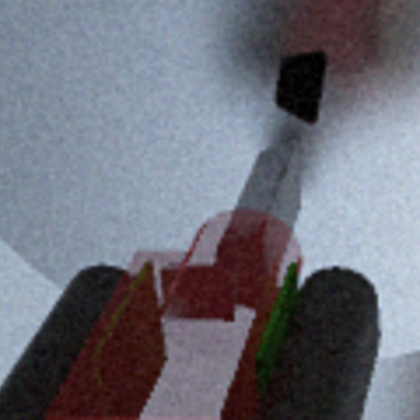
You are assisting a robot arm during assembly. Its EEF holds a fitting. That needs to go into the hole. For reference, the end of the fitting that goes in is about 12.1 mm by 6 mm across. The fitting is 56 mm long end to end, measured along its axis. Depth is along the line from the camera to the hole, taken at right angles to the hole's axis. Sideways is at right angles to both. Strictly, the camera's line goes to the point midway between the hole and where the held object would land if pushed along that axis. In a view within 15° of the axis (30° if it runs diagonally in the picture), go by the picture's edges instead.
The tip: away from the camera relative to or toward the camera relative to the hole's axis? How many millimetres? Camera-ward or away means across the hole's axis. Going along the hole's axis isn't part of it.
Away, 14.2 mm

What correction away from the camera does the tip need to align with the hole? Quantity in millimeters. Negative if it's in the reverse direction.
-14.2

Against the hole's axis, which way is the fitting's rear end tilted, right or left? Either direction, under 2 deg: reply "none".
none

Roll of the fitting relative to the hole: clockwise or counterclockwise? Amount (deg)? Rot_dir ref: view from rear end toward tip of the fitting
Counterclockwise, 10 deg

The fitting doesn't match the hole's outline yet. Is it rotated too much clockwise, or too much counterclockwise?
It's rotated too much counterclockwise.

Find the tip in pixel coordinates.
(279, 173)

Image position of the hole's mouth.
(300, 85)

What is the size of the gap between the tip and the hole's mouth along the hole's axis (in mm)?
1.6 mm

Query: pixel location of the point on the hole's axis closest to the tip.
(297, 90)

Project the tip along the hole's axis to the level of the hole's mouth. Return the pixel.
(282, 167)
